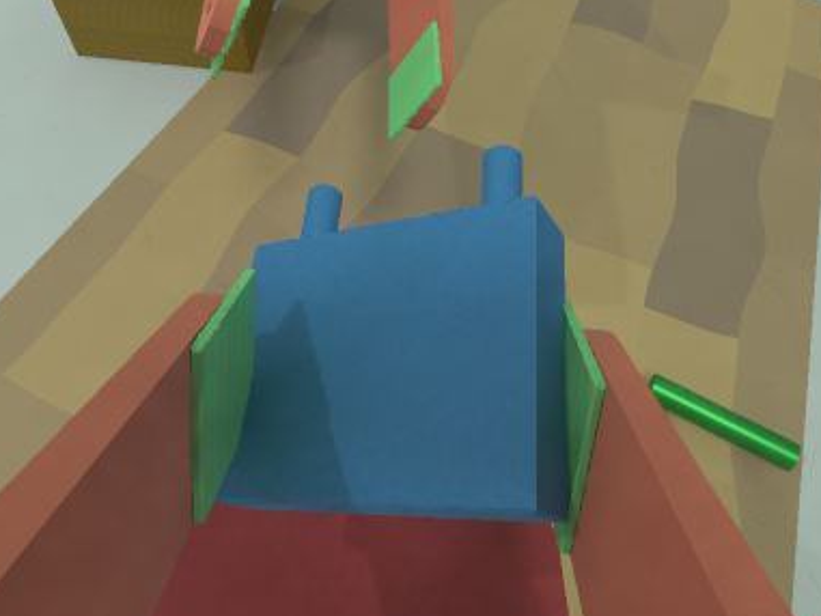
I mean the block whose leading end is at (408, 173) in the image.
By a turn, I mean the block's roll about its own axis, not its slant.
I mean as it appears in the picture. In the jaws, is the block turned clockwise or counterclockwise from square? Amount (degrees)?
32° counterclockwise
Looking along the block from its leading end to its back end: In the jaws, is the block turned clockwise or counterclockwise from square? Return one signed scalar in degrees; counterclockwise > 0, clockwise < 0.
-32
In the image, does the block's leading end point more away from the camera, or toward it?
away
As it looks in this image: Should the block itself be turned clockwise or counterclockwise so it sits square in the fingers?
clockwise
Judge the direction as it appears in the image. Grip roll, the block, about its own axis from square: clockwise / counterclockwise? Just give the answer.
counterclockwise
